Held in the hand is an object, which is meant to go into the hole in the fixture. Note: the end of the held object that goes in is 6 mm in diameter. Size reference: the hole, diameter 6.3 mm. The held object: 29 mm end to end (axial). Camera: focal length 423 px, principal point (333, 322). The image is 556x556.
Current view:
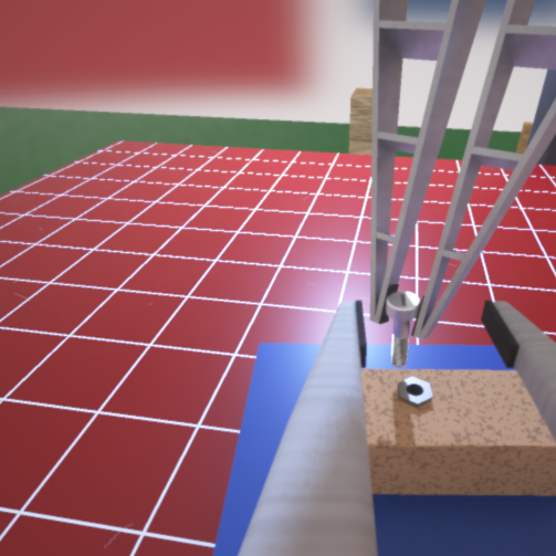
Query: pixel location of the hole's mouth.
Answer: (415, 389)
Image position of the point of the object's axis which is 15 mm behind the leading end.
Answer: (401, 331)
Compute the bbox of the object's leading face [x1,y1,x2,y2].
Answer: [391, 357, 406, 367]
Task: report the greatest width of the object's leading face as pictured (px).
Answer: 16
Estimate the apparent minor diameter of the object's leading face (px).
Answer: 10
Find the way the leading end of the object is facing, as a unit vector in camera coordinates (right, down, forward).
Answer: [0.04, 0.80, 0.60]
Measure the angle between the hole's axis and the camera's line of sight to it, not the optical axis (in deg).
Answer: 45
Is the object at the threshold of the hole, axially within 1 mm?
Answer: No
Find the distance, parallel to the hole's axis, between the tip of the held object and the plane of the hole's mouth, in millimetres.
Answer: 4 mm
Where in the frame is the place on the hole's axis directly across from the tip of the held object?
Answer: (416, 381)
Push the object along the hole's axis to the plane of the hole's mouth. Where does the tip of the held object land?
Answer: (397, 370)
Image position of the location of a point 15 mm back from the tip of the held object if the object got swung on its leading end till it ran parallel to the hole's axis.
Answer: (403, 331)
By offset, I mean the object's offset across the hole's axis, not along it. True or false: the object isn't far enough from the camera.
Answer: False
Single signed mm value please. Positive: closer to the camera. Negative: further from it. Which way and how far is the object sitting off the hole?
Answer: -8
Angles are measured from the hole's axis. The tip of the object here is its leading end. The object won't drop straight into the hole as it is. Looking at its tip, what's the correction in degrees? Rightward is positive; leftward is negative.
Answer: -3°
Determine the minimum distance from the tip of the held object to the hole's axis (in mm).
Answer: 11
